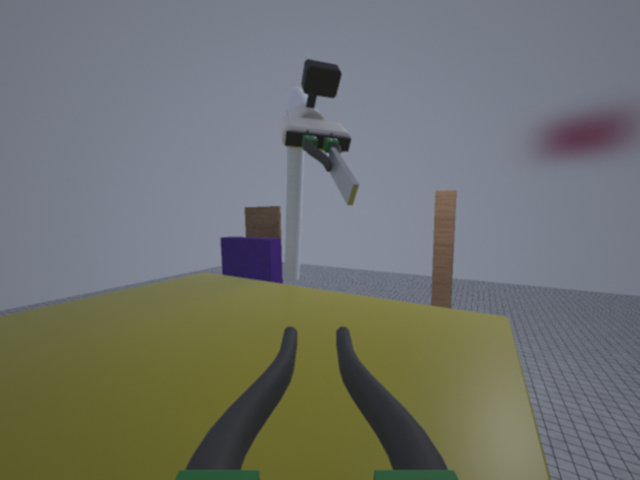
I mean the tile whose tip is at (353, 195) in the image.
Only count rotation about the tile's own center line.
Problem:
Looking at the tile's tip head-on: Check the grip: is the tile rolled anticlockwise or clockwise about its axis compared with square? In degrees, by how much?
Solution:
0°
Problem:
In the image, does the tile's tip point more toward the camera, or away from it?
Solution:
toward
